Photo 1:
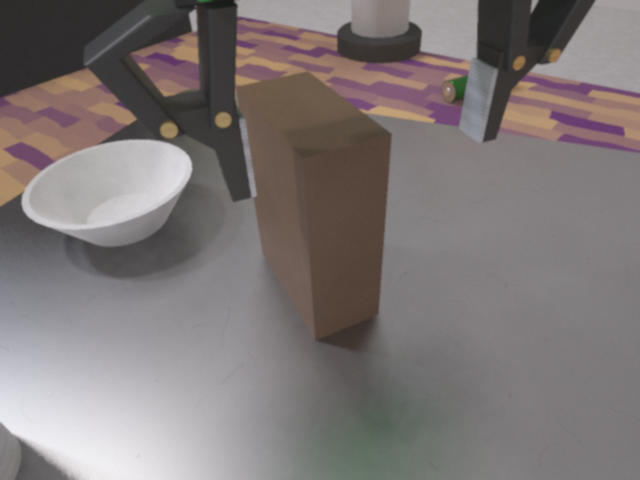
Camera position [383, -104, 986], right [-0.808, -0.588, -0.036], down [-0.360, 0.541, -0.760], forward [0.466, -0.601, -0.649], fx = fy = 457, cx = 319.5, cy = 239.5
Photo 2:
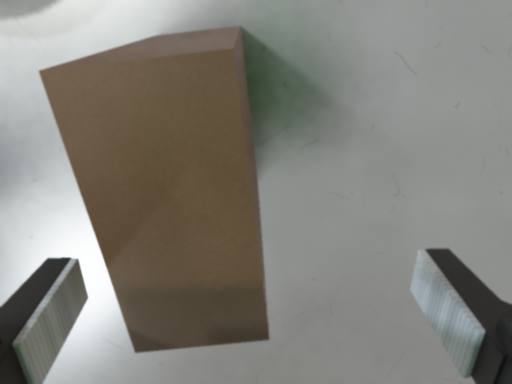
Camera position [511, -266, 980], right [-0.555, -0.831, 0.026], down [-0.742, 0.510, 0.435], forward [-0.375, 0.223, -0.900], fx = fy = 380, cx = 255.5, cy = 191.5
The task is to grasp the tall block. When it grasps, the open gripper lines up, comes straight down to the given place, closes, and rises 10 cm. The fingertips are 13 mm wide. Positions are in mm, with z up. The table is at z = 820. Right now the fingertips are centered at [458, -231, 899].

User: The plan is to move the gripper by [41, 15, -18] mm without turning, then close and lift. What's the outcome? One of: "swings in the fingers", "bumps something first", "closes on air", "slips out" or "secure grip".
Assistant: secure grip
